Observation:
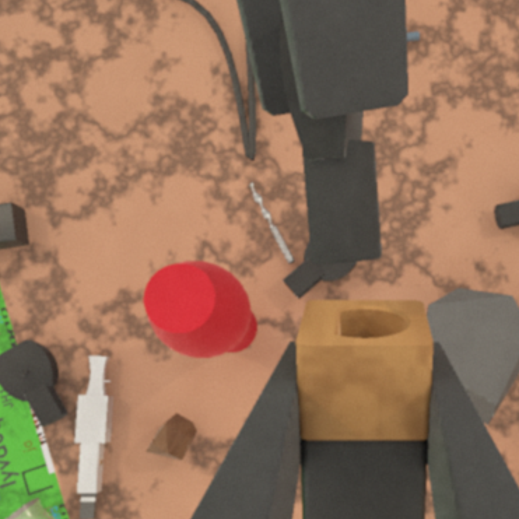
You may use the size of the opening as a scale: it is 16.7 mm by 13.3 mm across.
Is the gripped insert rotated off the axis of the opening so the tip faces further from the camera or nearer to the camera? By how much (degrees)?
13 degrees nearer
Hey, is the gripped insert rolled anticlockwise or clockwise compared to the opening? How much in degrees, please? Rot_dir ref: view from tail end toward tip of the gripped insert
5 degrees clockwise
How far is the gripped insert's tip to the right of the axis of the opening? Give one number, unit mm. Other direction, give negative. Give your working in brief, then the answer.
Tip at [340, 260], opening at [364, 320]
Gap along the axis ≈ 11.8 mm
Pushed straight in, it lands at [341, 319]
Its miss has a component of 23.3 px to the left
Scale that way ≈ 5.11 px/mm
Offset = 23.3 / 5.11 = 4.6 mm
Final answer: -4.6
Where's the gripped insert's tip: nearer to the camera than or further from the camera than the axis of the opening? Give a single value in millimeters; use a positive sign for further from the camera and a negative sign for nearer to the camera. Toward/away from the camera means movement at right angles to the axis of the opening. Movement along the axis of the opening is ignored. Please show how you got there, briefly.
Tip at [340, 260], opening at [364, 320]
Gap along the axis ≈ 11.8 mm
Pushed straight in, it lands at [341, 319]
Its miss has a component of 1.6 px further from the camera
Scale that way ≈ 1.82 px/mm
Offset = 1.6 / 1.82 = 0.9 mm
Final answer: 0.9
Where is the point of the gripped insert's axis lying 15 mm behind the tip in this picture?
[334, 180]
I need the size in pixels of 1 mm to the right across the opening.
5.1
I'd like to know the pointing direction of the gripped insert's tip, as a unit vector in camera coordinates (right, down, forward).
[0.07, 0.99, 0.14]
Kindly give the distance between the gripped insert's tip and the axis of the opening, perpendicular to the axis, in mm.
4.6
